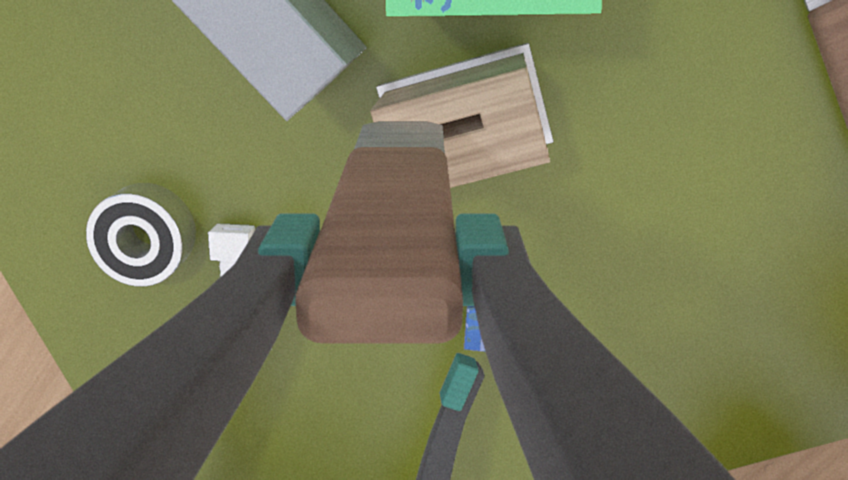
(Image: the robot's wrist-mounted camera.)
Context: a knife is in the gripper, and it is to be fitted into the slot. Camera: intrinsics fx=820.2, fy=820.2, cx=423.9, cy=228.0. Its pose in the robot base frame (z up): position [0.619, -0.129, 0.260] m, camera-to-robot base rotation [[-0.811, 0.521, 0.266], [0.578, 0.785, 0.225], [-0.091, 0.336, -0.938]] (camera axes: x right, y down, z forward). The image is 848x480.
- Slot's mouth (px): (441, 131)
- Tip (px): (403, 122)
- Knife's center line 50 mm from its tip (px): (397, 167)
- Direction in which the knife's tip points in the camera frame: [0.00, -0.32, 0.95]
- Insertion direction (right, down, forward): [0.09, -0.34, 0.94]
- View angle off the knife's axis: 11°
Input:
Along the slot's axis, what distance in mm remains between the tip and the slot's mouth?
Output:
Can't tell exactly from nearly end-on: probably 0 to 13 mm. A look from the side would settle it.
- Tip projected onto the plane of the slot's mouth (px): (405, 117)
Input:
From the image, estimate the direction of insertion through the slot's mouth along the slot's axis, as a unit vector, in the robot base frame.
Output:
[0.00, 0.00, -1.00]
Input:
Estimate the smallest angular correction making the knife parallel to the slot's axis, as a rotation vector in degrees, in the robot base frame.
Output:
[2, 5, 0]
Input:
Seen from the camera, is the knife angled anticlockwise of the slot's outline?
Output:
No
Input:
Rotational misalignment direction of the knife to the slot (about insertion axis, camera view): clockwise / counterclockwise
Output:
clockwise
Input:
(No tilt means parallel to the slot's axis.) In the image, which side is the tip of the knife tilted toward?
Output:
Left
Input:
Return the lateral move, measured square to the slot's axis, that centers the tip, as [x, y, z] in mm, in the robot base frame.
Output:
[-5.9, 9.0, 0.0]
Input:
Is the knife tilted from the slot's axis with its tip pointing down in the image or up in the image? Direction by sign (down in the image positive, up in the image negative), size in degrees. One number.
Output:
+1
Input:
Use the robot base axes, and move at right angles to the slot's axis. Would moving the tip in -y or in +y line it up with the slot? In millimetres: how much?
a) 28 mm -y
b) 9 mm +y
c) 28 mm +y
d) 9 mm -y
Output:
b
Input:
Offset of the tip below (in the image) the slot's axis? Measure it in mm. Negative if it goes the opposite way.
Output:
-4
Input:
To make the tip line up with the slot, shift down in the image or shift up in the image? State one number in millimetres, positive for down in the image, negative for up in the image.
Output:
+4
